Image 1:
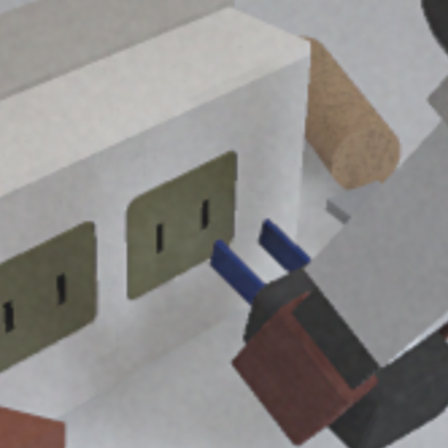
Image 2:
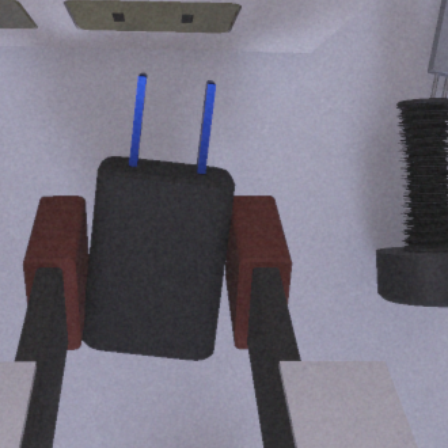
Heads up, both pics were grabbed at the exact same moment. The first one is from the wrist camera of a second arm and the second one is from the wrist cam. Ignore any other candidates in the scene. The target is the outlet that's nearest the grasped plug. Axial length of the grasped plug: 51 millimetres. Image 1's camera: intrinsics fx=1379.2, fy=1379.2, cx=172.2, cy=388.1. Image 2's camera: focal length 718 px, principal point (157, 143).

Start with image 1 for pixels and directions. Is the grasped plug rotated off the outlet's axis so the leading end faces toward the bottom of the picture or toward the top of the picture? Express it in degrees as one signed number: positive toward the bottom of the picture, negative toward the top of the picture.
-12.4
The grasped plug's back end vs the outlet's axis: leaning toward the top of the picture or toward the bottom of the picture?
Down
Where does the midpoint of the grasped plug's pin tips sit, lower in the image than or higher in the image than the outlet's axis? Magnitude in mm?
Higher, 3.0 mm
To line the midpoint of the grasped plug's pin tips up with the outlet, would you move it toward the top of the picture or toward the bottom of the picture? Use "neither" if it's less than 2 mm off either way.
Down
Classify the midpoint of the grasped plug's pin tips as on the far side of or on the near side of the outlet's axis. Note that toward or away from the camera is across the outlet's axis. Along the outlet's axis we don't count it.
Far side
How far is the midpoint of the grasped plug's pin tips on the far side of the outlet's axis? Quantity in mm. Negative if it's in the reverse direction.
3.6
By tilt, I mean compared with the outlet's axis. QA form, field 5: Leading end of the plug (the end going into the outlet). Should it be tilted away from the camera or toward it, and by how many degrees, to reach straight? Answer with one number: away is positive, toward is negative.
4.7°
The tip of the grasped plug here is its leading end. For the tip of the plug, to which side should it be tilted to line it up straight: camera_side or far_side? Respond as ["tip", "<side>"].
["tip", "far_side"]
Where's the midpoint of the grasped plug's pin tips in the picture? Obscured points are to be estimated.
(238, 240)
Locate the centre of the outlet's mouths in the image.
(182, 226)
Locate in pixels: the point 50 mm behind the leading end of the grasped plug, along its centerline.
(410, 406)
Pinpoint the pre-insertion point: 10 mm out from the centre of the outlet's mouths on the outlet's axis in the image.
(218, 246)
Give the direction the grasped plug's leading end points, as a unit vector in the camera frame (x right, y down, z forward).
[-0.61, -0.66, 0.45]
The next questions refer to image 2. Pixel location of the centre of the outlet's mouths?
(152, 18)
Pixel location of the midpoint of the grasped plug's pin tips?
(177, 77)
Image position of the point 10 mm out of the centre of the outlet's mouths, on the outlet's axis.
(151, 71)
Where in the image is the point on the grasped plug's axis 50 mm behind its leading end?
(148, 332)
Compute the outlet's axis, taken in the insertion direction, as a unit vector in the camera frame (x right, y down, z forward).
[0.02, -1.00, 0.06]
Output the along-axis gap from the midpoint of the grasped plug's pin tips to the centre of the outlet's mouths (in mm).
10.9 mm
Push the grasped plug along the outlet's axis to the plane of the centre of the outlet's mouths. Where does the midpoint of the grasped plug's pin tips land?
(178, 19)
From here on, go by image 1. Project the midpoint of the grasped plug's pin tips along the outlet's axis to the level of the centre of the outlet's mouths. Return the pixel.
(199, 218)
